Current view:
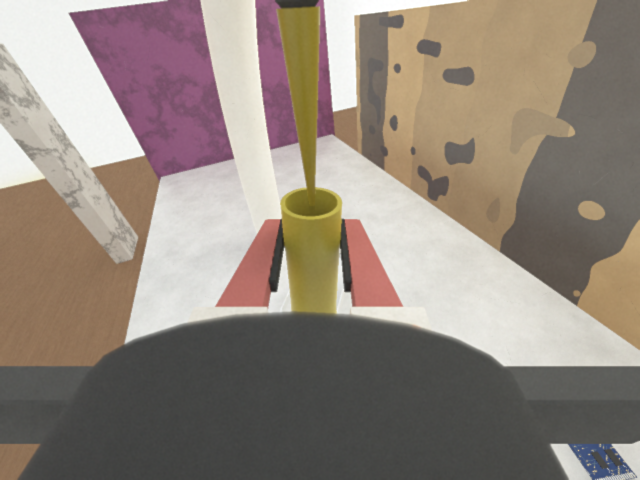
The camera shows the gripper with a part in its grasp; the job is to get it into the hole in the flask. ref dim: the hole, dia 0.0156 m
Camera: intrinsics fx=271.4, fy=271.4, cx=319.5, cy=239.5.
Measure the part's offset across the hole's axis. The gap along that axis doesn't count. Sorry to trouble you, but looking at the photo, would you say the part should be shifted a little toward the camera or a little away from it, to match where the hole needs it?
away

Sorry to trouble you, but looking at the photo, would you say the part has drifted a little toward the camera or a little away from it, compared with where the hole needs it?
toward

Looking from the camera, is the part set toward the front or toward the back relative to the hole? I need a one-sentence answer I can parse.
It is set toward the front.

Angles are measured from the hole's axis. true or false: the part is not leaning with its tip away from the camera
false

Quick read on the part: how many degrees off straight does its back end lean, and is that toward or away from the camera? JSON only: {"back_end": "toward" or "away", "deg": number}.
{"back_end": "toward", "deg": 2}

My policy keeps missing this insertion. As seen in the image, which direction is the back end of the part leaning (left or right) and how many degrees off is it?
Left, 2 degrees

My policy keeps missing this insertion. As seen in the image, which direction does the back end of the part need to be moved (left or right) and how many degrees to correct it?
Right, 2 degrees
